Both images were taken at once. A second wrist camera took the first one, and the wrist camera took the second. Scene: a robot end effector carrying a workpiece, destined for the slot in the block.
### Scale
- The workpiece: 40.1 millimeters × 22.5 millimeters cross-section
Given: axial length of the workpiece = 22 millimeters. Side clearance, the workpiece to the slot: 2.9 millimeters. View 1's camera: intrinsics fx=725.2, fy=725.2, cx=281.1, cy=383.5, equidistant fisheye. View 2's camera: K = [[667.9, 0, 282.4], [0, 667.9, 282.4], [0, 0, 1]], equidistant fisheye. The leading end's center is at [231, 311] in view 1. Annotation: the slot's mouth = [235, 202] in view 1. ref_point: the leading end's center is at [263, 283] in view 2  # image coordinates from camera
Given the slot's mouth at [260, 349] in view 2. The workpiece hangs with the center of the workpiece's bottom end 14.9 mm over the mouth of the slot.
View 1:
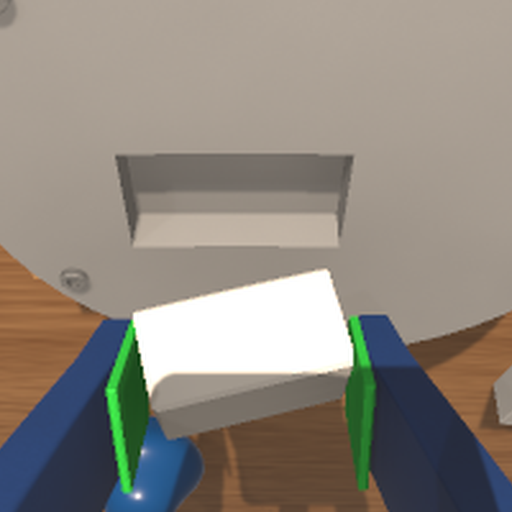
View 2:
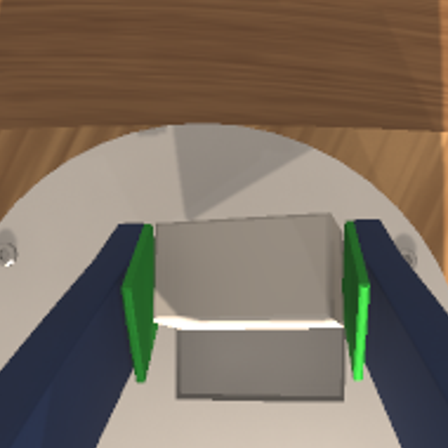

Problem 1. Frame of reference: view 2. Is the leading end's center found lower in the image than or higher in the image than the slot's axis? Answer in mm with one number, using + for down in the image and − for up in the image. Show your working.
Leading end at [263, 283], slot at [260, 349]
Gap along the axis ≈ 14.9 mm
Pushed straight in, it lands at [264, 283]
Its miss has a component of 66.2 px up in the image
Scale that way ≈ 3.74 px/mm
Offset = 66.2 / 3.74 = 17.7 mm
So: -17.7

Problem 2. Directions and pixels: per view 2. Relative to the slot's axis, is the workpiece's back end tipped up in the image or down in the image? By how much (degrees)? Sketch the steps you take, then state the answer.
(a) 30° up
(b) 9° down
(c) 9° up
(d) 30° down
Leading end at [263, 283]
20 mm back along its center line: [239, 269]
If it were straight, that would be at [261, 284]
The difference has a component of 15.1 px up in the image
At about 4.65 px/mm, that's 15.1 / 4.65 = 3.2 mm
Its back end leans asin(3.2 / 20) = 9° that way, so its leading end points down in the image
So: c

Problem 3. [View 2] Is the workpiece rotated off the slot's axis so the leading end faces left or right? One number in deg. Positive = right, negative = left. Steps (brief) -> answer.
Leading end at [263, 283]
20 mm back along its center line: [239, 269]
If it were straight, that would be at [261, 284]
The difference has a component of 22.0 px left
At about 4.64 px/mm, that's 22.0 / 4.64 = 4.7 mm
Its back end leans asin(4.7 / 20) = 14° that way, so its leading end points right
So: 14

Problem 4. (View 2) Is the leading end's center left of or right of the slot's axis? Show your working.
Leading end at [263, 283], slot at [260, 349]
Gap along the axis ≈ 14.9 mm
Pushed straight in, it lands at [264, 283]
Its miss has a component of 3.9 px right
Scale that way ≈ 3.74 px/mm
Offset = 3.9 / 3.74 = 1.0 mm
So: Right
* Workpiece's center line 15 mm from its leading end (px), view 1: [248, 375]
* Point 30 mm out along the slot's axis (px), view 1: [232, 325]
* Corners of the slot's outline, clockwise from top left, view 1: [115, 155], [354, 155], [339, 247], [132, 247]
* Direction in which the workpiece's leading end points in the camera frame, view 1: [-0.25, -0.92, 0.31]
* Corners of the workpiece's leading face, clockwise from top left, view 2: [191, 246], [340, 238], [341, 324], [189, 327]
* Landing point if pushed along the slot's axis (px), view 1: [232, 256]
